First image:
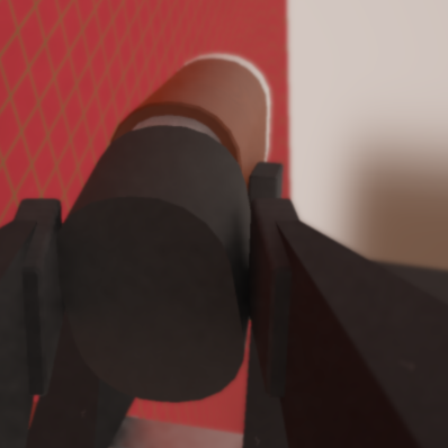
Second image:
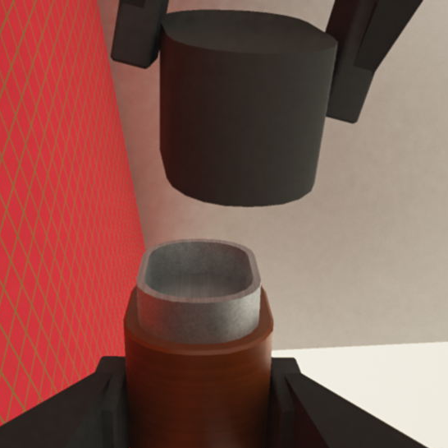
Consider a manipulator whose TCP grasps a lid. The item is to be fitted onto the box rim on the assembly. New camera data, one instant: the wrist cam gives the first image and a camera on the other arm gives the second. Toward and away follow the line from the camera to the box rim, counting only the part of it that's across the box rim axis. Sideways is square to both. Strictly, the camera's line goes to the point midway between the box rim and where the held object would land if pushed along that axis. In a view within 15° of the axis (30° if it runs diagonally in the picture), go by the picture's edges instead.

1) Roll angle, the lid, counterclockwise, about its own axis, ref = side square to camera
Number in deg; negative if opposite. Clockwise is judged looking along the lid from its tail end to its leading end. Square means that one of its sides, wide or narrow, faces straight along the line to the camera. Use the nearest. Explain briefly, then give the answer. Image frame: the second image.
Across its leading end, its midline runs from (162, 164) to (300, 162)
Square to the camera, that would run from (163, 158) to (303, 168)
So it's rolled about 13° counterclockwise
=> +13
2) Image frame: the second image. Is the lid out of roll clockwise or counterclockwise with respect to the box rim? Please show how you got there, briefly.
Across its leading end, its midline runs from (162, 164) to (300, 162)
Matched to the box rim, that would run from (162, 160) to (302, 166)
So it's rolled about 9° counterclockwise
=> counterclockwise
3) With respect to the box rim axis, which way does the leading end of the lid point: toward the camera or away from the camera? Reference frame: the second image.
away
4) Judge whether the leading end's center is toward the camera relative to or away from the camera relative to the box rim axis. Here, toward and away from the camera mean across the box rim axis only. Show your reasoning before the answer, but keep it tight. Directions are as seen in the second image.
The second image: leading end at (233, 163), box rim at (198, 266)
The first image: leading end at (176, 221), box rim at (164, 206)
Let g be the gap along the axis, d the offset away from the second image's camera, and s the offset to the right in the second image
s ≈ 6.3 mm
In the second image it looks 19.9 mm out along the axis: 0.93 g + 0.36 d - 0.01 s = 19.9
In the first image it looks 1.2 mm out along the axis: 0.41 g - 0.8 d - 0.44 s = 1.2
Solving: g = 19.5 mm, d = 5.0 mm
=> away
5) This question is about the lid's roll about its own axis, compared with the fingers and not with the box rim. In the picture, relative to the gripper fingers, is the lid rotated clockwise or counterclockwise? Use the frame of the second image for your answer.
It's rotated counterclockwise.
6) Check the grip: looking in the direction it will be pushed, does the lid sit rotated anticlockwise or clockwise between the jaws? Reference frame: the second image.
It sits rotated anticlockwise between the jaws.
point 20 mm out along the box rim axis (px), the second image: (199, 165)
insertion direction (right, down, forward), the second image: [-0.01, 0.91, 0.41]
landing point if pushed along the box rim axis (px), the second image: (230, 258)
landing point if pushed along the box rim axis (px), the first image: (195, 187)
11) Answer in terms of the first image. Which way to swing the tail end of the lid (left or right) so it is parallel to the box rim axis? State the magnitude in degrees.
7° left
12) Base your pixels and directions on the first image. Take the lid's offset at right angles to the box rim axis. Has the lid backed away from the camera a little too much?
No
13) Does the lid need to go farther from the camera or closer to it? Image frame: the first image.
Farther from the camera, by 7.3 mm.
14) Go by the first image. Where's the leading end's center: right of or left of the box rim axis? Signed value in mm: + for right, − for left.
+3.4
